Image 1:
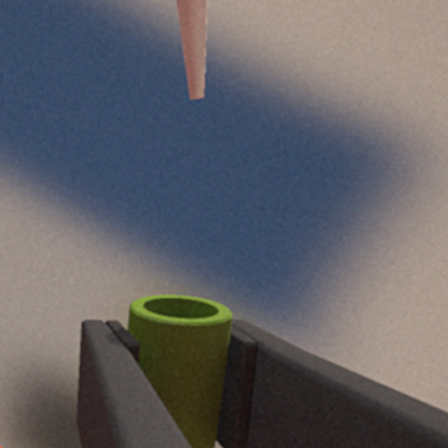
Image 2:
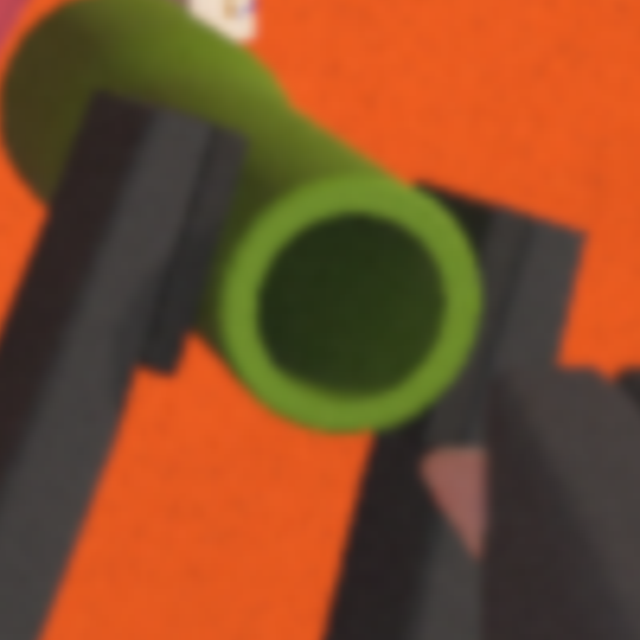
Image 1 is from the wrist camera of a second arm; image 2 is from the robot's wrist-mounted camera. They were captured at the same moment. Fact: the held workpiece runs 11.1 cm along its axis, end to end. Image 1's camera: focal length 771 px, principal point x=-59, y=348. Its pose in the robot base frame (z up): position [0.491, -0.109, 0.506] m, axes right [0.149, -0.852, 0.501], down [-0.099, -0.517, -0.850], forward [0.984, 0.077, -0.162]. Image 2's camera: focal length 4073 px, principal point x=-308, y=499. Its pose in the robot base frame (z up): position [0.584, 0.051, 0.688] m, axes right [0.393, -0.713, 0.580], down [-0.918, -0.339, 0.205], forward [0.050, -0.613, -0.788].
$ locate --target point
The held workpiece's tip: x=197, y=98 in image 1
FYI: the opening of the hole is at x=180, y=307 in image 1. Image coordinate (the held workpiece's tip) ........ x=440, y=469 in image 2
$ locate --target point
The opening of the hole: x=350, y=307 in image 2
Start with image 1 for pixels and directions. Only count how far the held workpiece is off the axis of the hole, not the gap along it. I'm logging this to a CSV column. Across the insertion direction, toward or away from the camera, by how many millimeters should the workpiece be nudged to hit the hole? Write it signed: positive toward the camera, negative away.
-3.4
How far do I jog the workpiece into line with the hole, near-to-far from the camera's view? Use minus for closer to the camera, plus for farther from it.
+3.4 mm
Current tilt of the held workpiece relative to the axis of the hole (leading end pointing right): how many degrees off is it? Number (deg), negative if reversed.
+9
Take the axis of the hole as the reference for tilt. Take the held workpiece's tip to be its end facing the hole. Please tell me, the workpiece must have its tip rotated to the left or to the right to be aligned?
To the left.
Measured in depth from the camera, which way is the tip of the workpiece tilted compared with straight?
Toward the camera
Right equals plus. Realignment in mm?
0.9 mm
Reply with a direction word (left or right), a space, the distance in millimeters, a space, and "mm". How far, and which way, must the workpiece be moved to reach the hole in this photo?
right 0.9 mm
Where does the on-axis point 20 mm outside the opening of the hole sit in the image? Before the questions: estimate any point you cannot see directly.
x=193, y=185
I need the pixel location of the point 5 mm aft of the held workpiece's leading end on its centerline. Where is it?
x=195, y=62
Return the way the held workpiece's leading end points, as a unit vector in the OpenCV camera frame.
[0.13, 0.97, 0.22]
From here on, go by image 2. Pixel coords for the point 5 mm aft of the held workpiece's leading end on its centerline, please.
x=456, y=477
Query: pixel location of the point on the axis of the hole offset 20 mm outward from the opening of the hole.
x=430, y=375
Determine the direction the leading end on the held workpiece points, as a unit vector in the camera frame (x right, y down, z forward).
[0.02, -0.09, 1.00]
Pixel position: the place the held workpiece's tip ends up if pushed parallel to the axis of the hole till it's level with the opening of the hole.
x=307, y=345
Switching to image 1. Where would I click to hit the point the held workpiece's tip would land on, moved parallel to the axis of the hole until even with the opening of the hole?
x=174, y=313
